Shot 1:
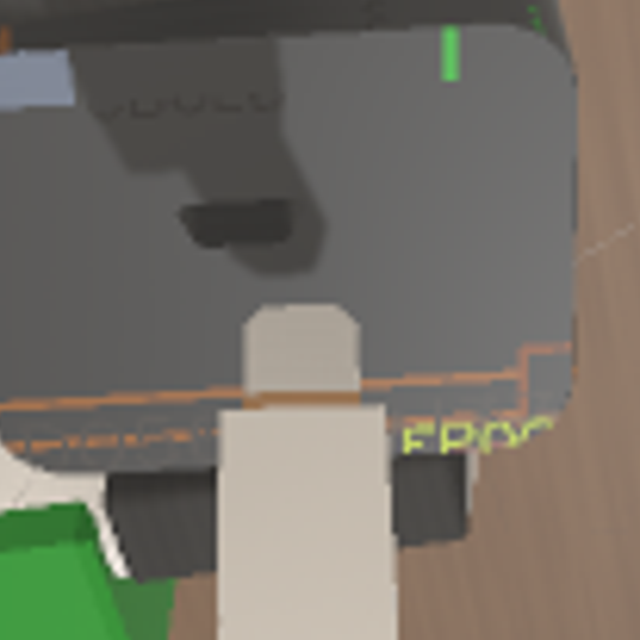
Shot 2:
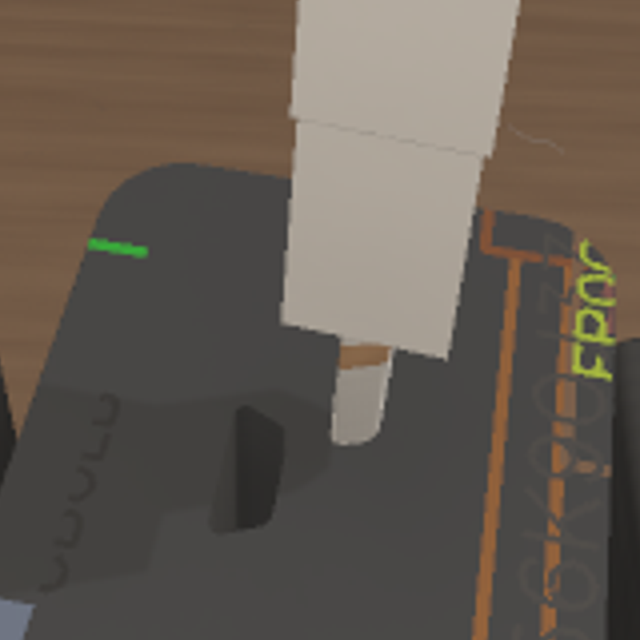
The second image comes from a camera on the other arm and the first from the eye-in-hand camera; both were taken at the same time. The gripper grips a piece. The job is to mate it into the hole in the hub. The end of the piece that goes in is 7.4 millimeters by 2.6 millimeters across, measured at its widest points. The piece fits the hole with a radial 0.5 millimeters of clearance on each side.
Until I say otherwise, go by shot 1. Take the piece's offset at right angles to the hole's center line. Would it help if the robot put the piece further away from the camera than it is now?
No
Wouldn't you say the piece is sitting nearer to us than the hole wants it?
No
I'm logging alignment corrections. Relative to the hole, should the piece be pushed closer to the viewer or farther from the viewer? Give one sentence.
It should be pushed closer to the viewer.
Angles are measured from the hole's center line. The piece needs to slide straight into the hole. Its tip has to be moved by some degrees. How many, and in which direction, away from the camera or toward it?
2 degrees, away from the camera.
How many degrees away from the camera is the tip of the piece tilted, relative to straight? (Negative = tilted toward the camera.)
-2°
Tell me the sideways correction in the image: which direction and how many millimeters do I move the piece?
Left, 3.5 mm
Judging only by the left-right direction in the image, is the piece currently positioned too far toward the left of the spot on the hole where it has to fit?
No
